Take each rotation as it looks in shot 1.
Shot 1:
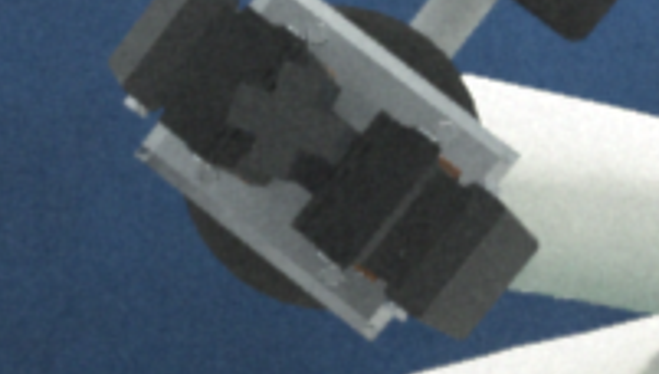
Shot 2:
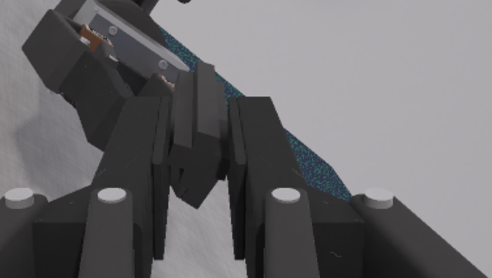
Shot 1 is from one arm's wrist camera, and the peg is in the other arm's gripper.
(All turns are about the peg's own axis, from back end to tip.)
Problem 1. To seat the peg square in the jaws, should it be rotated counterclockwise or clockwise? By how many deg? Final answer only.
Clockwise, 18°
